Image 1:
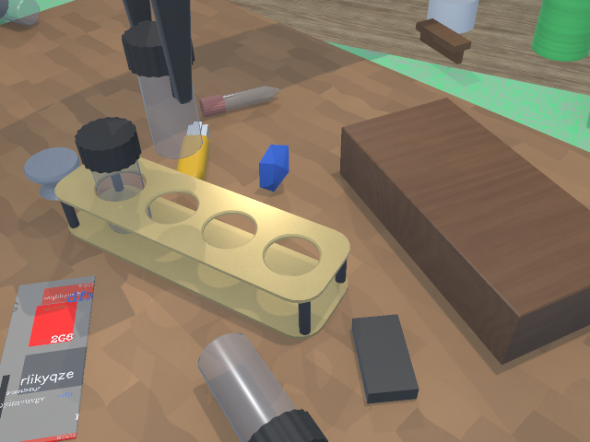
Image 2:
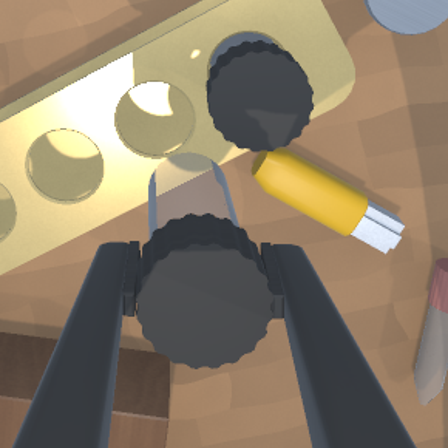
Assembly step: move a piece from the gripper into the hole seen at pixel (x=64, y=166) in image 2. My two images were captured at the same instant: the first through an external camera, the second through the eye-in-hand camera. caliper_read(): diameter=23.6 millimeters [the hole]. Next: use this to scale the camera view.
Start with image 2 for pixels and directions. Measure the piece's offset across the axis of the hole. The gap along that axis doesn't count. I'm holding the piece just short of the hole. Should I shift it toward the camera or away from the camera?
I should shift it away from the camera.

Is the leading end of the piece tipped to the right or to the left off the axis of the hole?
left

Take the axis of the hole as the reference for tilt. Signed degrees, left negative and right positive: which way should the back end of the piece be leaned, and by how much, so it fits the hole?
-3°

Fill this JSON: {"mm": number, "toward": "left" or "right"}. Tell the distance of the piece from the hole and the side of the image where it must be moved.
{"mm": 36.6, "toward": "left"}

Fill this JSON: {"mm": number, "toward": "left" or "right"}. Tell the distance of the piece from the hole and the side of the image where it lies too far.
{"mm": 36.6, "toward": "right"}

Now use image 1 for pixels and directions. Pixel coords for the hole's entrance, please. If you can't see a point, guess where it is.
(229, 228)

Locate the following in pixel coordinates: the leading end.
(179, 146)

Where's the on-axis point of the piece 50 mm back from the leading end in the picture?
(157, 42)

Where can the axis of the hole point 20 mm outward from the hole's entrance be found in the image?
(224, 194)

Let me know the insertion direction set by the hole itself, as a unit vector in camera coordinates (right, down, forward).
[0.02, 0.74, 0.68]

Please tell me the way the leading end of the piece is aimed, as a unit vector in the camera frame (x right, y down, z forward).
[0.05, 0.76, 0.65]

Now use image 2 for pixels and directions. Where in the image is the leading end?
(187, 188)

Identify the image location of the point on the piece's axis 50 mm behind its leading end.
(203, 296)

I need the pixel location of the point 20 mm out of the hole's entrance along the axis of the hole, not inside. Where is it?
(52, 195)

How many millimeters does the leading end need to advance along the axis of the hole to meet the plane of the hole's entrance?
23.2 mm

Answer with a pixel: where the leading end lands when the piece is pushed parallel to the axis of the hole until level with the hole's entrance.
(186, 156)

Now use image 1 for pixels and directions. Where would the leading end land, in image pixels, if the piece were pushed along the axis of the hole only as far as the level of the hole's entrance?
(186, 186)

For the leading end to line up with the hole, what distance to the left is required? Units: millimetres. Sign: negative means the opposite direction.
-16.1
